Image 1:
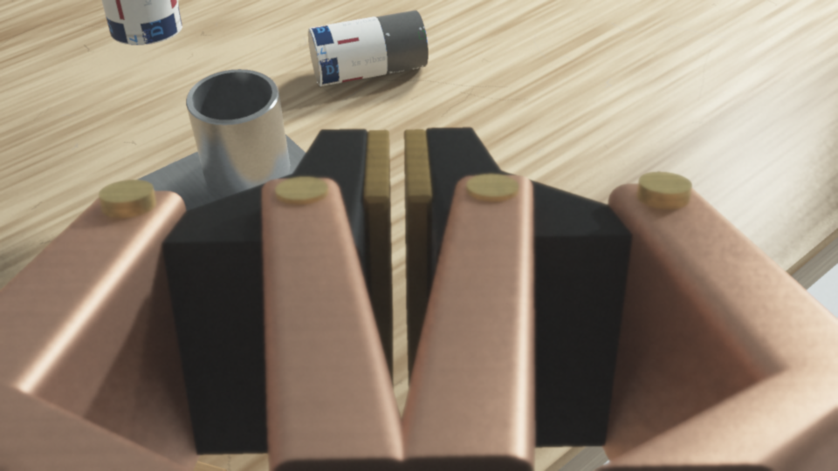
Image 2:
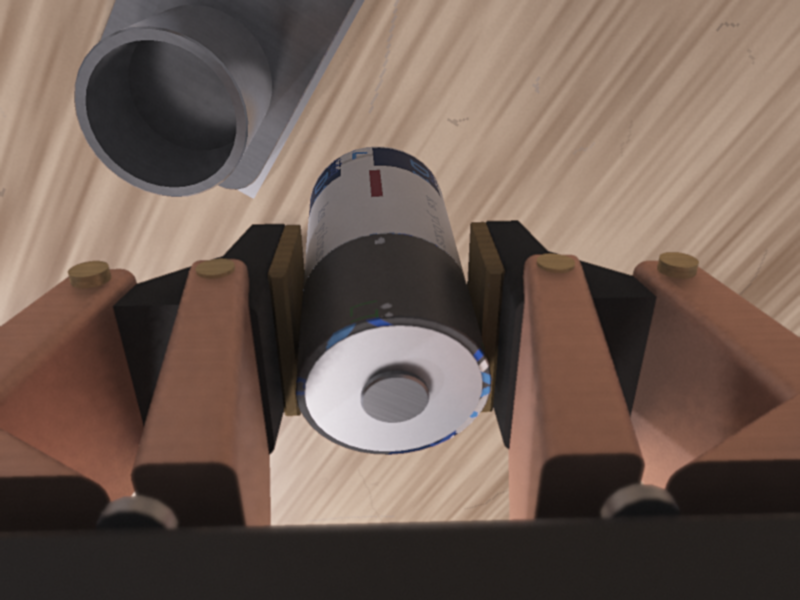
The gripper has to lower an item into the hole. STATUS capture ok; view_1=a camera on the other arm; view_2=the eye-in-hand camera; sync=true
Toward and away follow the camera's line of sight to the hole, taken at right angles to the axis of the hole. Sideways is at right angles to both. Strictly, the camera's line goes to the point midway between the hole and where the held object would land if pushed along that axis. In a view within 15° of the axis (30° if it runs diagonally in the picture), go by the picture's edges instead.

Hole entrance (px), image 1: (232, 95)
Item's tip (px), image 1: (146, 30)
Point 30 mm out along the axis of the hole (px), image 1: (217, 21)
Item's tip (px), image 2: (376, 208)
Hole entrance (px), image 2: (162, 118)
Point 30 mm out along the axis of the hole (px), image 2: (106, 170)
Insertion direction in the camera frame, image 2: [-0.04, -0.52, 0.86]
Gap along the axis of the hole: 9.7 mm
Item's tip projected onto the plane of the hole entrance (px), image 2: (376, 189)
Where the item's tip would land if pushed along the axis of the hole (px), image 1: (152, 52)
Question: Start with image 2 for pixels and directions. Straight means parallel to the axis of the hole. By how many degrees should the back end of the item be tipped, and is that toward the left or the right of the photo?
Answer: 5°, toward the left.
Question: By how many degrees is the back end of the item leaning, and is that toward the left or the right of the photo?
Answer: 5°, toward the right.
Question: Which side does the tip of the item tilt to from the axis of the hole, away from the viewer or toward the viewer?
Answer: Toward
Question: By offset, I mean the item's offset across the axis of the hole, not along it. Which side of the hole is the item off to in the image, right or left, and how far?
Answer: Right, 43.7 mm
